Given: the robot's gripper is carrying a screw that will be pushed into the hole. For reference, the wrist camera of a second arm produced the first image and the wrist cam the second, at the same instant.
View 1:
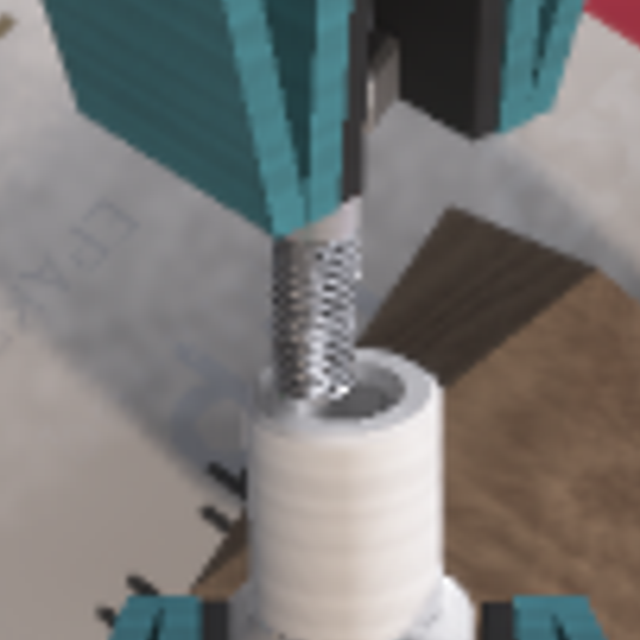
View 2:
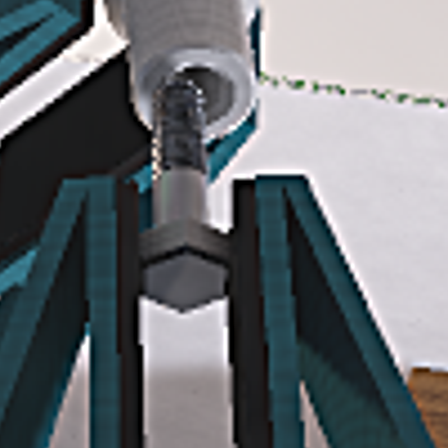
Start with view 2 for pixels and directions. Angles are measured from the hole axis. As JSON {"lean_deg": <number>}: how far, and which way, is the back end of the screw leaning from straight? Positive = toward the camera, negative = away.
{"lean_deg": -6.4}
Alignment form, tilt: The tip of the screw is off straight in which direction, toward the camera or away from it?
The tip is off straight by 6.4° toward the camera.
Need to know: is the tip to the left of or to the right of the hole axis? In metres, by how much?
0.001 m left
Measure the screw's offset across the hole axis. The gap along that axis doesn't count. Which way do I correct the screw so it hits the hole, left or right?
right
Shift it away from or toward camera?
Away
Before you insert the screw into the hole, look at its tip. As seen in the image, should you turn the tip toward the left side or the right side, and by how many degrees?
The left side, 3.3 degrees
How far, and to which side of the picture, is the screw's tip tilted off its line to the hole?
3.3° to the right
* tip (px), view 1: [311, 380]
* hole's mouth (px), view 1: [342, 390]
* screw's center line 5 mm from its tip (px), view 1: [313, 290]
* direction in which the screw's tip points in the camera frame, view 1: [-0.01, 0.77, 0.64]
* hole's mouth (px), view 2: [195, 95]
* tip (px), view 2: [177, 98]
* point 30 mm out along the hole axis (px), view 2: [233, 380]
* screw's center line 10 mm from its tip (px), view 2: [181, 198]
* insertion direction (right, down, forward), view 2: [-0.05, -0.65, 0.76]
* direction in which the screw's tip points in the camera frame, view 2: [0.00, -0.74, 0.67]
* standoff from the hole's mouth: 0.001 m
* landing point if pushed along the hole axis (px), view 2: [176, 91]
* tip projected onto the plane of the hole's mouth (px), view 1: [312, 396]
